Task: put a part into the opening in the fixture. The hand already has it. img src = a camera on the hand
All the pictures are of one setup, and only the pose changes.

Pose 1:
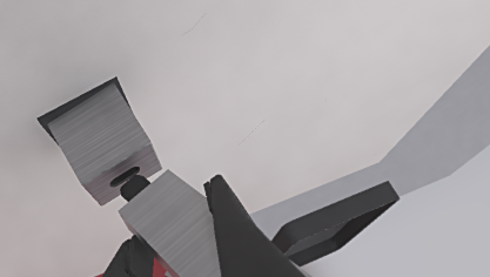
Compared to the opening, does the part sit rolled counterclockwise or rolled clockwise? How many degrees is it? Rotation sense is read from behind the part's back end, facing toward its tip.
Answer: Clockwise, 6°
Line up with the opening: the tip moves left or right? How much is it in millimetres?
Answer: Left, 0.2 mm
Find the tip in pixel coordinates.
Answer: [129, 183]

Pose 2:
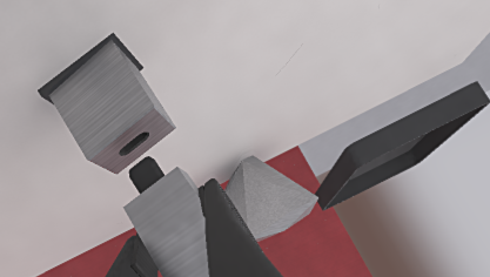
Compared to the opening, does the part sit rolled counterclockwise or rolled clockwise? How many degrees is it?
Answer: 0°
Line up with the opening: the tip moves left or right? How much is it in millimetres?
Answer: Right, 1.8 mm
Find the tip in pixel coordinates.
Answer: [139, 164]

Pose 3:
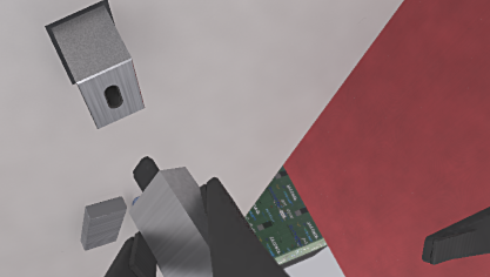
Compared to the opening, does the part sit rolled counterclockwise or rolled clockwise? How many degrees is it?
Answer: Clockwise, 40°
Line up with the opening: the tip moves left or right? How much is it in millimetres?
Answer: Right, 1.6 mm
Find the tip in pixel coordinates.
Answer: [140, 164]

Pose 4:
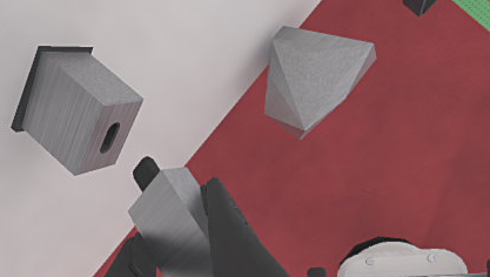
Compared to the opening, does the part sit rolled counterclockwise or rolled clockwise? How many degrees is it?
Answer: Counterclockwise, 1°
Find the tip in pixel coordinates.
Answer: [140, 164]

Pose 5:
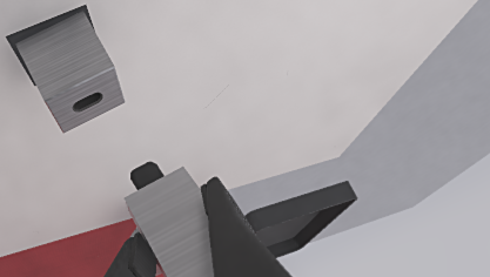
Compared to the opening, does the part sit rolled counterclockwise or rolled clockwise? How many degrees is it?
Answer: Clockwise, 2°
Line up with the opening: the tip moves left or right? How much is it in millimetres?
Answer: Left, 4.8 mm
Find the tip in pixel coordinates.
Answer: [141, 168]

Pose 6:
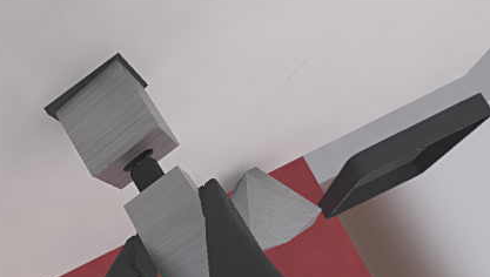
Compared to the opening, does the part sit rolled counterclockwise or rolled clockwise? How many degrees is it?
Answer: 0°
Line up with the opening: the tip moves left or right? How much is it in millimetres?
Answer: 0.0 mm
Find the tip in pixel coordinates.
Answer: [140, 164]
